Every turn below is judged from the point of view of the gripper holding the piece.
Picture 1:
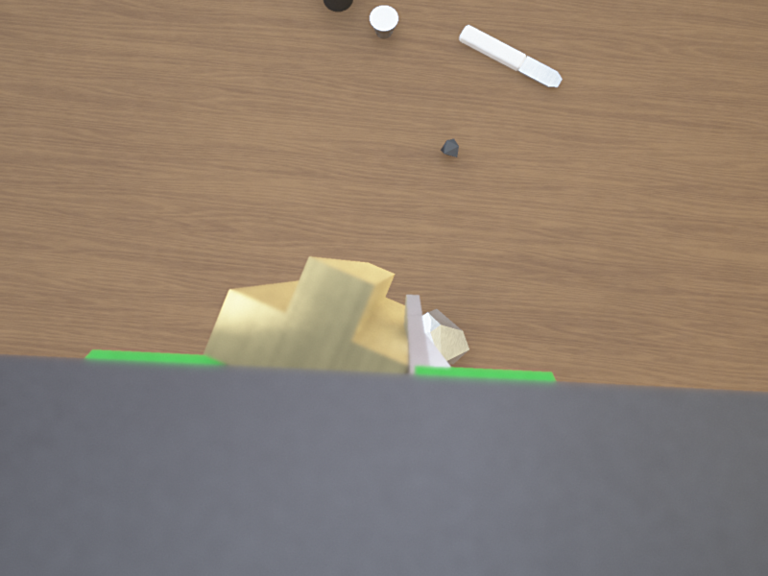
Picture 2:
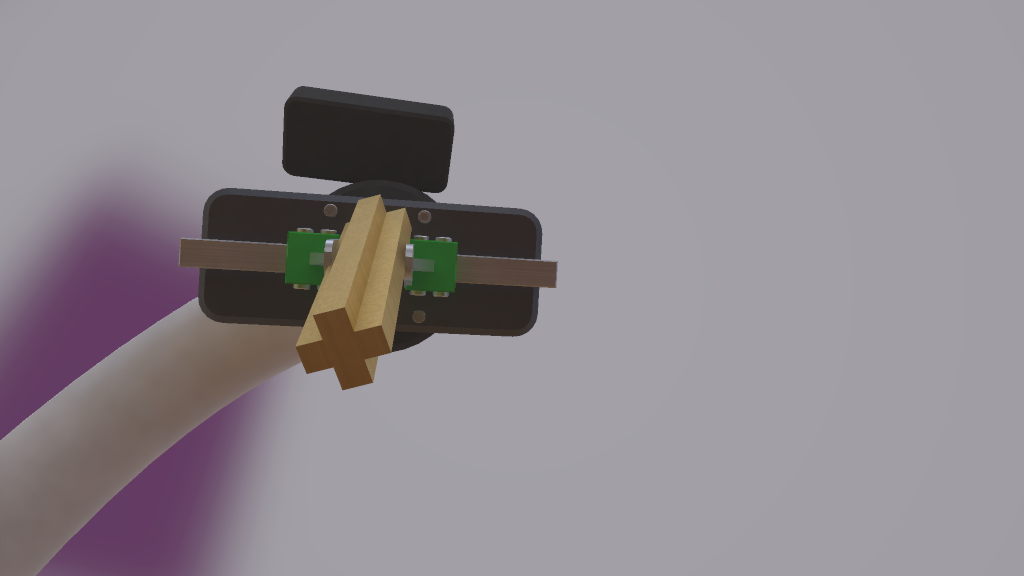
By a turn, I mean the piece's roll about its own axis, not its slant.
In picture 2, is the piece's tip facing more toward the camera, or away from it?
toward
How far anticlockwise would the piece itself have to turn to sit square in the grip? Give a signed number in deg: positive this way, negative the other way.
20
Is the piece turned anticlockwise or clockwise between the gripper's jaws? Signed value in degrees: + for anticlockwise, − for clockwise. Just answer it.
-20
